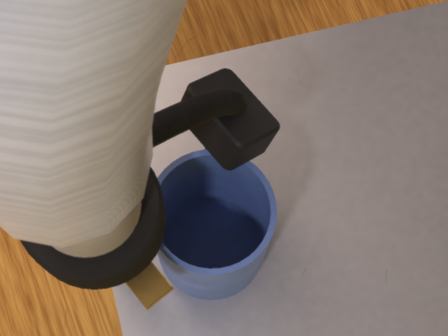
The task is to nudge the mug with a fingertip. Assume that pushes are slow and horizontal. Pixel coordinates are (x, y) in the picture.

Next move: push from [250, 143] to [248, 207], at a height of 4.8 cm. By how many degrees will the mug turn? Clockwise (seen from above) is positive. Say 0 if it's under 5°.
25
